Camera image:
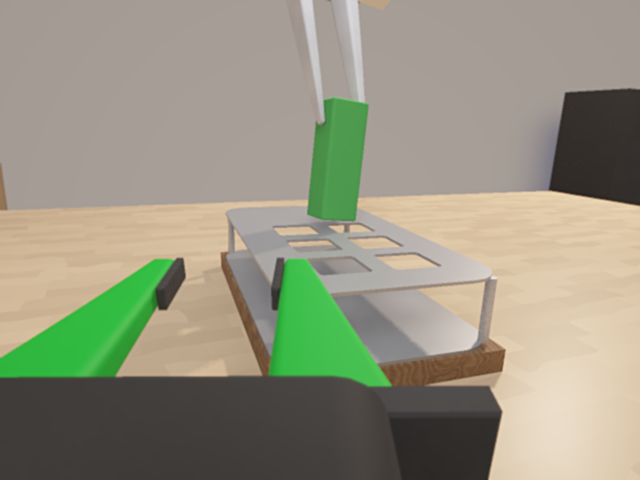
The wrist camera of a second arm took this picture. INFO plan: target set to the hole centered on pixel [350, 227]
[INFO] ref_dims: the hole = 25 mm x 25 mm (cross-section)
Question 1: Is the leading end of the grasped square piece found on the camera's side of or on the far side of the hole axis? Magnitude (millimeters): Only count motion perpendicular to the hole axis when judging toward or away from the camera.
Hard to tell from this view: somewhere between 1 mm to the camera's side and 11 mm to the far side. A closer look or another angle would help.

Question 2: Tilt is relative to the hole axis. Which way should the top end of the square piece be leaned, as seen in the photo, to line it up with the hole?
Left

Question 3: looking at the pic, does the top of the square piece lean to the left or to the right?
right

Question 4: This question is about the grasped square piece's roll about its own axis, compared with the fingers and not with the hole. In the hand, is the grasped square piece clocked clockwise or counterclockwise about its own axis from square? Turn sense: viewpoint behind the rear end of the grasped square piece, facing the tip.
clockwise

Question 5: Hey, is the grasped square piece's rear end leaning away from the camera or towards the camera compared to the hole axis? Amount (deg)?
6 deg away

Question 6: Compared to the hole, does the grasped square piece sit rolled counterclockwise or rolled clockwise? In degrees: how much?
6 deg counterclockwise

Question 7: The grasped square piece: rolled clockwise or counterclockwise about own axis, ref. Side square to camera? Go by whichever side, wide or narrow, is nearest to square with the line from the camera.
counterclockwise

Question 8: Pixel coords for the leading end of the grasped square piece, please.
(330, 218)

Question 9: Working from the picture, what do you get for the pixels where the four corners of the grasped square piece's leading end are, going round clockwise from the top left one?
(307, 214), (338, 216), (355, 221), (322, 219)

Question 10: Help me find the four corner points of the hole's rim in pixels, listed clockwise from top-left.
(324, 223), (360, 222), (376, 231), (338, 232)

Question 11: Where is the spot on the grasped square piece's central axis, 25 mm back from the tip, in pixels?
(334, 178)

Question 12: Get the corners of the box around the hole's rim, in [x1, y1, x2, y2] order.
[324, 222, 376, 232]

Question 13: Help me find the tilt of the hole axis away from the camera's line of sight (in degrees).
77

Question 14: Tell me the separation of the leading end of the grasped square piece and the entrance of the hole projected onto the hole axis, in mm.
4

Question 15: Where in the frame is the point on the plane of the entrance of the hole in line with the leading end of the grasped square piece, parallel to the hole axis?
(330, 224)
